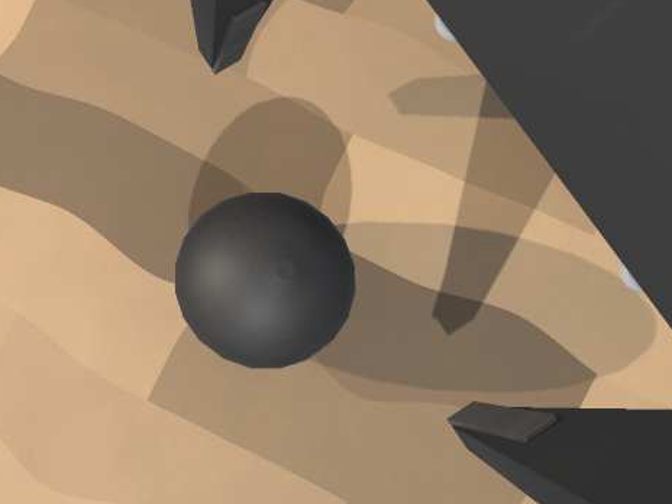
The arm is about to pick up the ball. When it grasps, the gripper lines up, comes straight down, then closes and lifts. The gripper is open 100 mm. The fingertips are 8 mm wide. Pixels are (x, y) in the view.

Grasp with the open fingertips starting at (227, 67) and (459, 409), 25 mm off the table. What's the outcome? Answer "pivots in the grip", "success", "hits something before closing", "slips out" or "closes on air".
slips out
